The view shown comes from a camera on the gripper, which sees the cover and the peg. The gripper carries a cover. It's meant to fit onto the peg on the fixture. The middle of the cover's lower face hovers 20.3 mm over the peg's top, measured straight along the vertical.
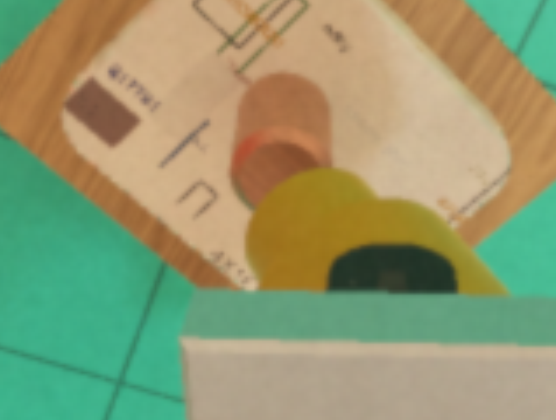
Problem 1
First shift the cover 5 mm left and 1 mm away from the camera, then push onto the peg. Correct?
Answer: Not yet. Swing the cover's back end 22 deg left and 5 deg toward the camera, pivoting on its leading end. Then make that move, and guide it straight on.
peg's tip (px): [281, 179]
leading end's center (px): [313, 231]
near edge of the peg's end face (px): [282, 141]
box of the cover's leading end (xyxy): [243, 166, 380, 292]
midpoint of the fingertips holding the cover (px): [390, 373]
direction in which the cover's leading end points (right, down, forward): [-0.43, -0.54, 0.72]
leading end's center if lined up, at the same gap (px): [278, 233]
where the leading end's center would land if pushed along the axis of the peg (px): [312, 177]
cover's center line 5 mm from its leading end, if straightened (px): [313, 246]
